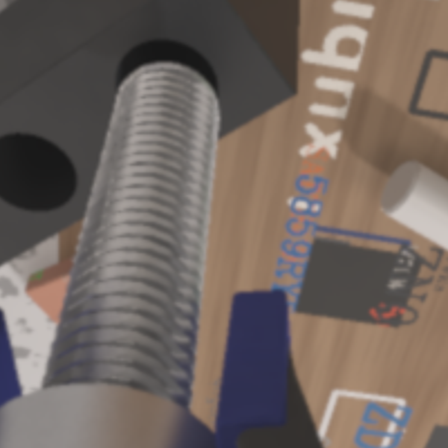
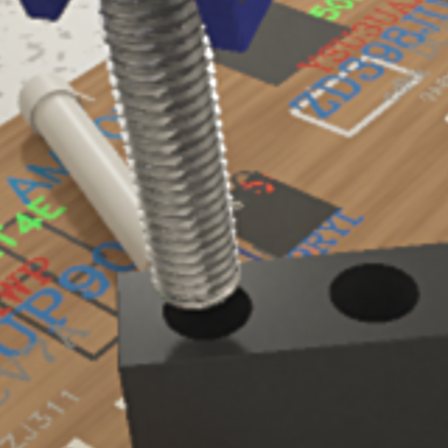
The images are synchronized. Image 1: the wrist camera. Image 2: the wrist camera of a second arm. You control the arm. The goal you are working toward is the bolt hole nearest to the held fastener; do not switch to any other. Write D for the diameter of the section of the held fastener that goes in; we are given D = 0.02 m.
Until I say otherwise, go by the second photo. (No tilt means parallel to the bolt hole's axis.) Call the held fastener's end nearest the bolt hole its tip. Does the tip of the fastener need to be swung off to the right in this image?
No.
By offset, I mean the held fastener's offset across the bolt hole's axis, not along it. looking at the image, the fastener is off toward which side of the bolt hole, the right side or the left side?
the left side
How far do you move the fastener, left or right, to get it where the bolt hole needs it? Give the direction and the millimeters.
1.6 mm right
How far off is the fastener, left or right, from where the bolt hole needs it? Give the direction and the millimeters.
1.6 mm left
